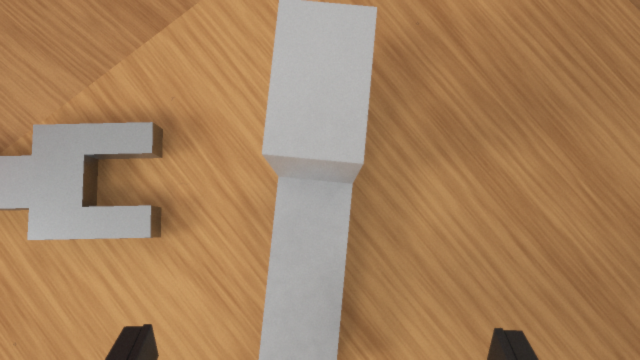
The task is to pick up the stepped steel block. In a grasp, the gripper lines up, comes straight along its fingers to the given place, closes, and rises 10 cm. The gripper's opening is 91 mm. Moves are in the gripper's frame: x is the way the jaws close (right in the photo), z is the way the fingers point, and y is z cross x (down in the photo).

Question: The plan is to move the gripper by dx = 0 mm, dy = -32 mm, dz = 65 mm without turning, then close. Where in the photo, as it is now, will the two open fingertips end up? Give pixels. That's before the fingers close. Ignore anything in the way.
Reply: (197, 137) and (450, 139)

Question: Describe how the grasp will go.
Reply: It's held firmly, and lifts cleanly.

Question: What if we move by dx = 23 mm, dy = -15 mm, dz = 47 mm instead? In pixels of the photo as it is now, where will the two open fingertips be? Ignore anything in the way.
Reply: (258, 202) and (522, 205)

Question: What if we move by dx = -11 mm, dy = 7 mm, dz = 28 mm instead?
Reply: (152, 290) and (427, 293)

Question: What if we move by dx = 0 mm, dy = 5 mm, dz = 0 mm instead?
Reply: (159, 352) and (486, 356)

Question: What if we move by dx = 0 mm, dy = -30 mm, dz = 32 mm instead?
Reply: (173, 185) and (475, 188)

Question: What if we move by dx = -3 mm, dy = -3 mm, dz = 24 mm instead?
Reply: (167, 272) and (458, 275)

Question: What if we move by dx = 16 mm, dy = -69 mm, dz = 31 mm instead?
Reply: (212, 60) and (559, 62)
